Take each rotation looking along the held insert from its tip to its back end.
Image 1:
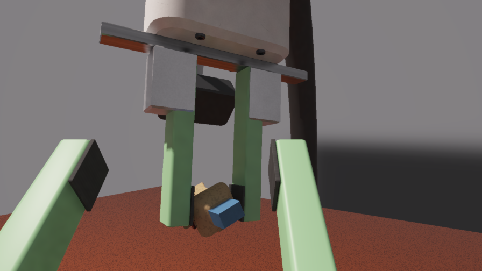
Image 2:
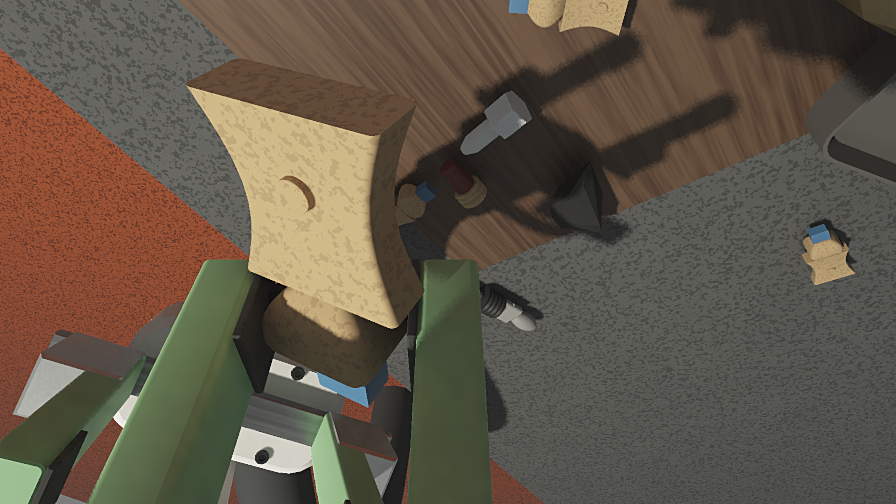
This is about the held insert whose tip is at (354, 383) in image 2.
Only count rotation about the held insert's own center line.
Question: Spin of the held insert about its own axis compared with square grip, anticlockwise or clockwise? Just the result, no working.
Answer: Anticlockwise
